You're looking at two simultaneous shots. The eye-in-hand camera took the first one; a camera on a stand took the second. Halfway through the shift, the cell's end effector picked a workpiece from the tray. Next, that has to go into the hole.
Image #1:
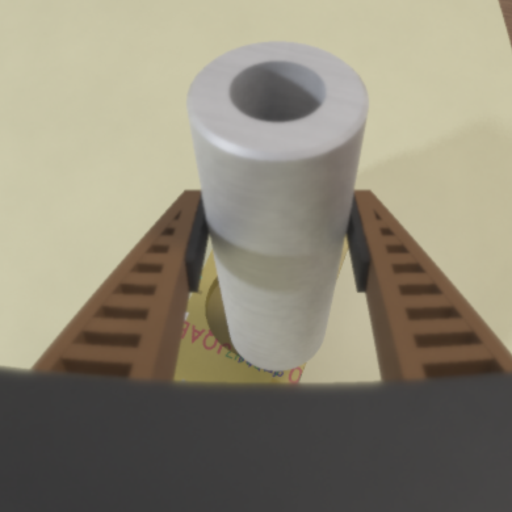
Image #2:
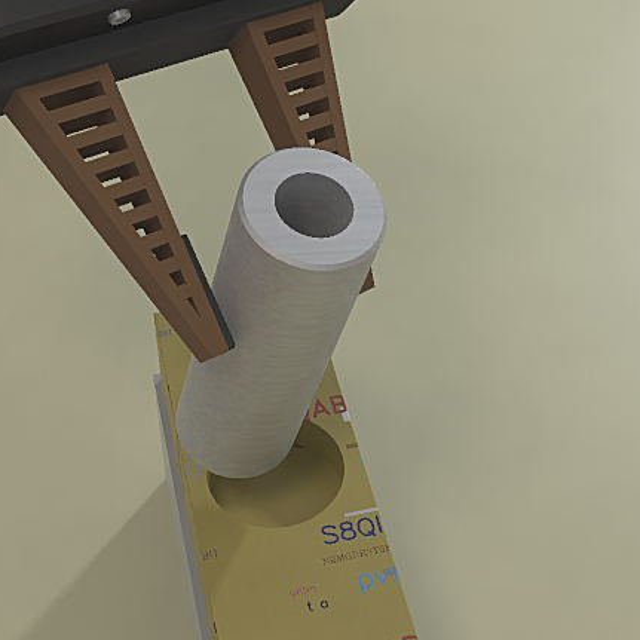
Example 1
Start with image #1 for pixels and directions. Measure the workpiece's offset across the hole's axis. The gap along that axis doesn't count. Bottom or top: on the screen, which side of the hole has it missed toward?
bottom

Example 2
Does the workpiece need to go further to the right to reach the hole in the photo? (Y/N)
N

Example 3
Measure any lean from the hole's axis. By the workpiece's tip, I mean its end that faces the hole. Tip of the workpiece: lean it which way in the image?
Left

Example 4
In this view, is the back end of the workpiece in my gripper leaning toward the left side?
Yes

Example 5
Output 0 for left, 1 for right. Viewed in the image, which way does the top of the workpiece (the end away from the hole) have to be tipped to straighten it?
1

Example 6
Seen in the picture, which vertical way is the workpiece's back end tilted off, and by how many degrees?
Up, 14.6°

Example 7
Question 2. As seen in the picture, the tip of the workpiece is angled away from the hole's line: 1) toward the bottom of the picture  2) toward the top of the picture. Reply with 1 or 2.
1

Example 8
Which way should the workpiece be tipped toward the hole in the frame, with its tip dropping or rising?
rising
